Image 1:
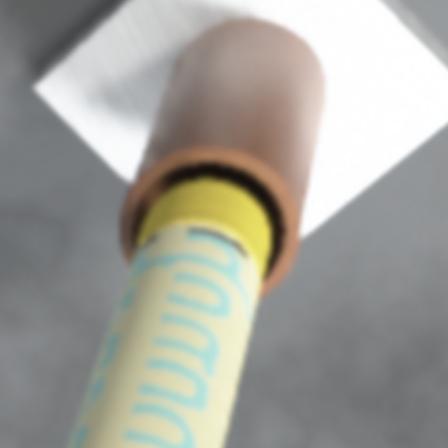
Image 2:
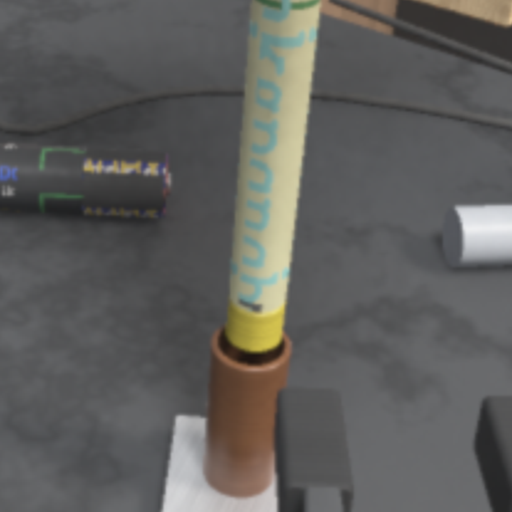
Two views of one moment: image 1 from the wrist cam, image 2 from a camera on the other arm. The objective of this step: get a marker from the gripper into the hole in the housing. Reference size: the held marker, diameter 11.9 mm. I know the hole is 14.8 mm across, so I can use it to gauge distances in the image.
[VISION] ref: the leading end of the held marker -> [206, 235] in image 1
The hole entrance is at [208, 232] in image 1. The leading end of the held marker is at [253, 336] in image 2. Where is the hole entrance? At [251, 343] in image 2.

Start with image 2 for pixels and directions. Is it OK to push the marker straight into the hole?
Yes. It's lined up and straight, so push it straight in.
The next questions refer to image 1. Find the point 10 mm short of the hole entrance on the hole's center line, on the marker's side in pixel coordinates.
[196, 273]
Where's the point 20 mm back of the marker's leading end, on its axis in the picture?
[182, 320]
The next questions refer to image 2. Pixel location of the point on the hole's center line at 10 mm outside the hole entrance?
[254, 307]
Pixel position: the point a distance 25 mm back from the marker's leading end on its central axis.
[262, 242]
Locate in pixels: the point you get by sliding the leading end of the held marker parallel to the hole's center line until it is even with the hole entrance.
[252, 342]
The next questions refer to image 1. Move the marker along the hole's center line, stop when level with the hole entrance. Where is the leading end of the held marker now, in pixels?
[208, 228]
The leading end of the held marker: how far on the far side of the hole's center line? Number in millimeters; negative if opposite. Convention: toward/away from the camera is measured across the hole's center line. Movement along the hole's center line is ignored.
-0.4
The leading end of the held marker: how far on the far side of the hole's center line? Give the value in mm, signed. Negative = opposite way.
-0.4
